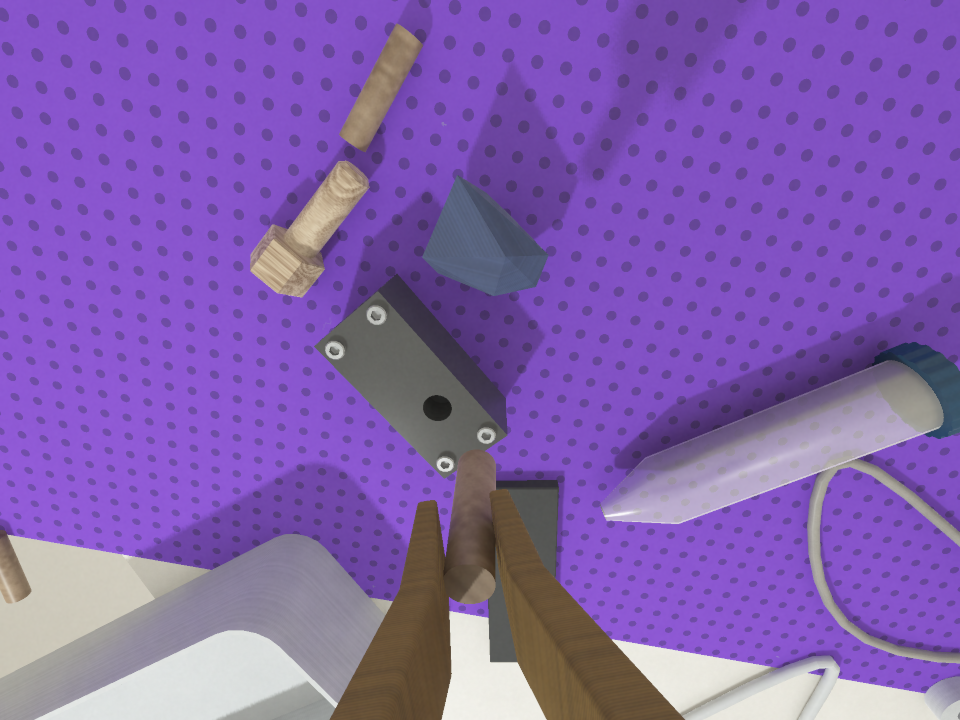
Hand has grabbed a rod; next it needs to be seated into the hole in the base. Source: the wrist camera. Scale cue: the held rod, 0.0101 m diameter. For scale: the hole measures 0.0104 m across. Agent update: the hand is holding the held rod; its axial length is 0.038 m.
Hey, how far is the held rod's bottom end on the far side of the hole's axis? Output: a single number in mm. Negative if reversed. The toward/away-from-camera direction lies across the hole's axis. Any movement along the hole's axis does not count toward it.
-8
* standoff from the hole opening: 45 mm
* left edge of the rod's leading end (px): (458, 462)
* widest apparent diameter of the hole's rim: 29 px
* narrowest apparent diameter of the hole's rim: 26 px
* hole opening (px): (437, 408)
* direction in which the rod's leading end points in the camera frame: [0.04, -0.38, 0.93]
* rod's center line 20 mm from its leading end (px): (473, 518)
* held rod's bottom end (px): (476, 465)
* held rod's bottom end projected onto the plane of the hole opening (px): (481, 393)

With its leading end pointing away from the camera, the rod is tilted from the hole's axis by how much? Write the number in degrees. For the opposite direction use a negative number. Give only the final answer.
-1

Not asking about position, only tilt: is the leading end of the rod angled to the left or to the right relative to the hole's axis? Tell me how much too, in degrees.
0°
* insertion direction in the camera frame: [0.03, -0.36, 0.93]
